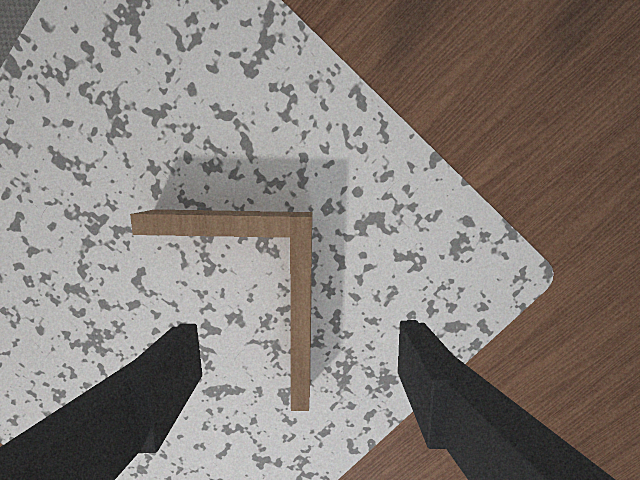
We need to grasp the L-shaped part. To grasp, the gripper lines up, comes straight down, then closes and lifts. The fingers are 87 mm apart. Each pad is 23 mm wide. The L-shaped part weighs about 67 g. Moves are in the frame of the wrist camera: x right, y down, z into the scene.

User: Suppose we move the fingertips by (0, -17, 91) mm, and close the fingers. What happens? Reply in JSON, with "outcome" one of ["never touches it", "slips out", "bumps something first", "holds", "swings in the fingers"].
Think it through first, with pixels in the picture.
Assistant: Open fingertips: (249, 282) and (365, 280)
Their height above the table: 18 mm
Way in: clear.
The fingers overlap it by 11 mm from their tips.
Width at the pads: 14 mm
Once gripped, the pads press on it head-on.
Weight: about 67 g
Center of mass: (268, 276), 25 mm horizontally from the middle of where it's gripped
The pads can hold that.
Answer: {"outcome": "holds"}
